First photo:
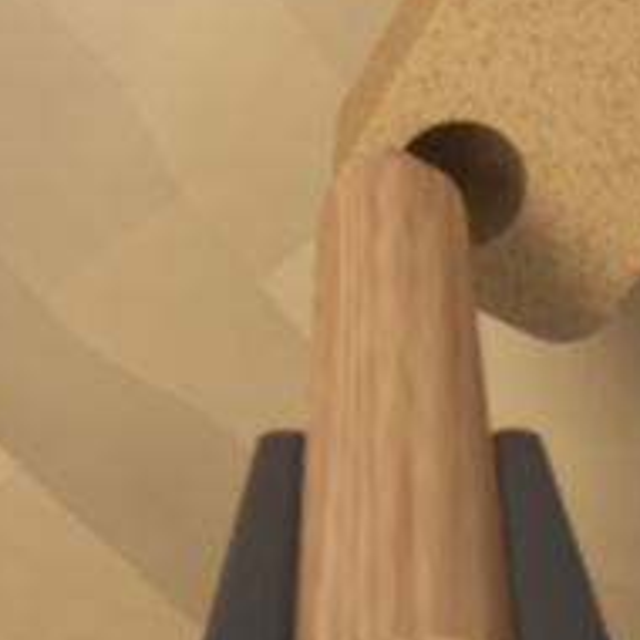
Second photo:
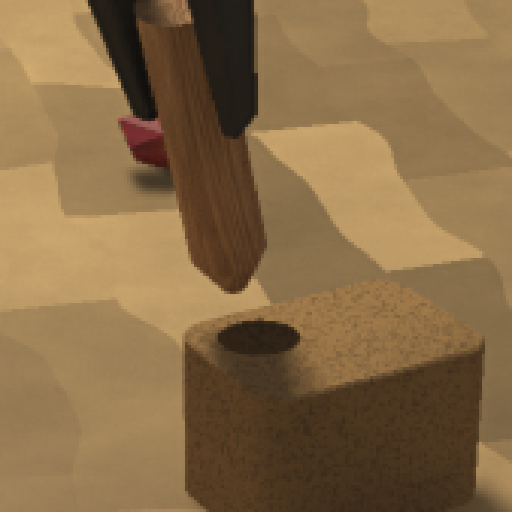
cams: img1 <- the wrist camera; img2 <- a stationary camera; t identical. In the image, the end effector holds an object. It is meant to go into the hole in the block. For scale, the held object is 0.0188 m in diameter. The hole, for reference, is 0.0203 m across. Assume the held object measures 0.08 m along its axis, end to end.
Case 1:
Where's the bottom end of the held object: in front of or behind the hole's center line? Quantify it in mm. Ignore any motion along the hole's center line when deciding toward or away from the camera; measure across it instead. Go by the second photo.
Behind, 10.1 mm
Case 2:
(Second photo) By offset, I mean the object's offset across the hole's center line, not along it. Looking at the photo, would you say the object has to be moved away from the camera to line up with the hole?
No
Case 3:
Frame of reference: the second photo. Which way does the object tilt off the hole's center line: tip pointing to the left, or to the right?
Right
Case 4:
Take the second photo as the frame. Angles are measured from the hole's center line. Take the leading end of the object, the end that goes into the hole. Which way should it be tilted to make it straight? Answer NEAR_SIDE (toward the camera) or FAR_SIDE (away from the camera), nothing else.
NEAR_SIDE
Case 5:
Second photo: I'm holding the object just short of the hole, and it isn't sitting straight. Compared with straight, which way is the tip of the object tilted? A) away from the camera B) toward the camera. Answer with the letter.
A
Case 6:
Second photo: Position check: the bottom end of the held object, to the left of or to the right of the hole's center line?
Left
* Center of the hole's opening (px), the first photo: (458, 185)
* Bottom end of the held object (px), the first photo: (390, 167)
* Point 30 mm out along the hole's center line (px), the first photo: (478, 262)
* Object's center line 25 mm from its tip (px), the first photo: (394, 288)
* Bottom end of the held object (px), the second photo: (235, 284)
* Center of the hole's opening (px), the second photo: (259, 337)
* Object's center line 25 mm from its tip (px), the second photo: (218, 202)
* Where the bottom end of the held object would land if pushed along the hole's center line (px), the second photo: (235, 320)
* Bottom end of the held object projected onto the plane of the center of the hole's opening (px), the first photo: (388, 148)
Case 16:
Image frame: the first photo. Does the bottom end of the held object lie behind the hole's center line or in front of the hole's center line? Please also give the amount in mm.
In front, 7.6 mm
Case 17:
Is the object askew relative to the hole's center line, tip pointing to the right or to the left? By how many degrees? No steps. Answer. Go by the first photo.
Right, 4°
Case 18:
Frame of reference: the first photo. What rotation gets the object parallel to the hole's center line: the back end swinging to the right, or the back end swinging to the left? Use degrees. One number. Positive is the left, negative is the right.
-4
